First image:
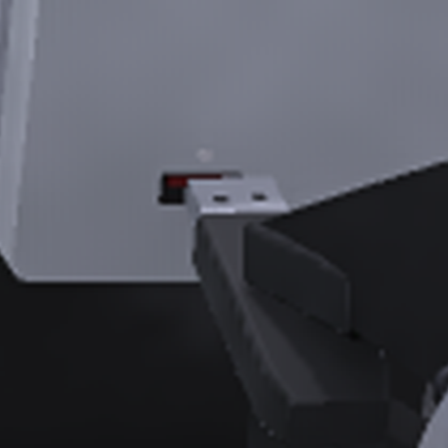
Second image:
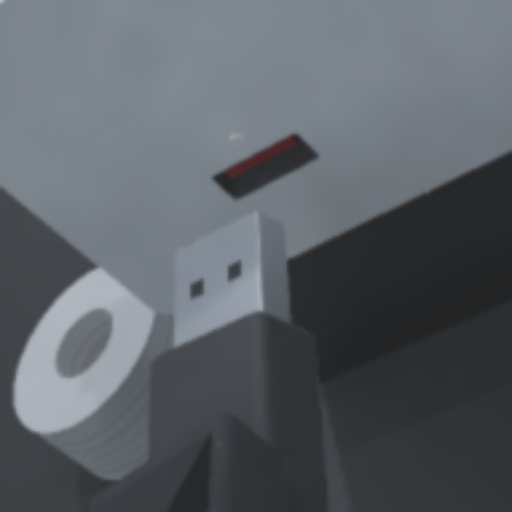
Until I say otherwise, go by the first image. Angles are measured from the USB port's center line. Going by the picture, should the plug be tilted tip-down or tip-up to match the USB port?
tip-down
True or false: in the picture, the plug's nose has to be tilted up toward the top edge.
False
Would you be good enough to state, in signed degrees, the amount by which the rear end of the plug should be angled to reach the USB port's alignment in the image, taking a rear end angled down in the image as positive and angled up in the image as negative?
-11°
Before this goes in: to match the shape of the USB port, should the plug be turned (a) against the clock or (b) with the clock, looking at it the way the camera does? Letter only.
b
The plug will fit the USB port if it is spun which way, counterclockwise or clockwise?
clockwise
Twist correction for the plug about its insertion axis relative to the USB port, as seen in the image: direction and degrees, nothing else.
clockwise 6°
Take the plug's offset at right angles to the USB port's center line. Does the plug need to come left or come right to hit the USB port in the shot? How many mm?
Right, 1 mm
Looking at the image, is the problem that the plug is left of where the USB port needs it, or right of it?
It's left of it.
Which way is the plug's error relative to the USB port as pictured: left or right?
Left
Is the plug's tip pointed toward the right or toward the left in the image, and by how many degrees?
Toward the right, 5°
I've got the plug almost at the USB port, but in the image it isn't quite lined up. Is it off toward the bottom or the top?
top
